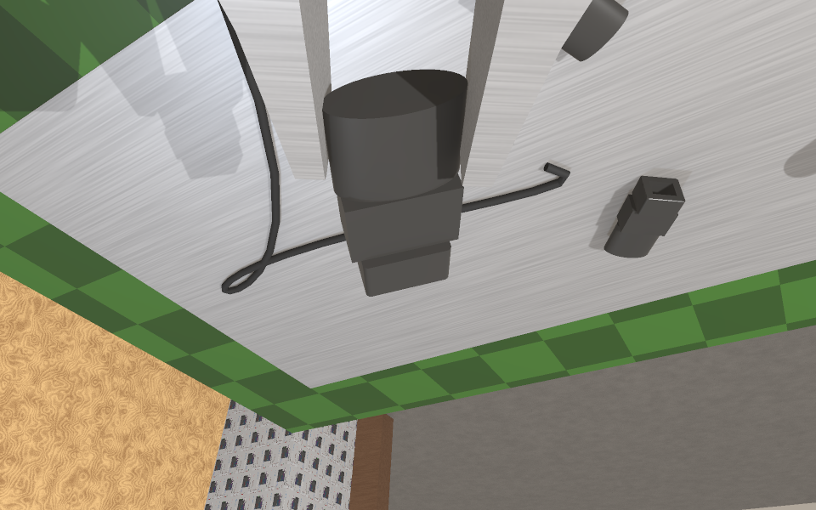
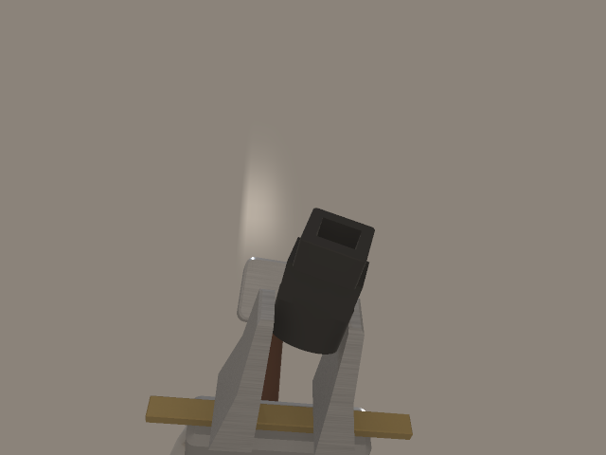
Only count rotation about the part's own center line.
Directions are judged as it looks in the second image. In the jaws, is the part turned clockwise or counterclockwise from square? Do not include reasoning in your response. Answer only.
Clockwise
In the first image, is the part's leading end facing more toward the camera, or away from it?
Away
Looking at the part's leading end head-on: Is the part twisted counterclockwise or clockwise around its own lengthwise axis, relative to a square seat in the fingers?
Clockwise
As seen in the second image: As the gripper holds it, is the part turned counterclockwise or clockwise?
Clockwise
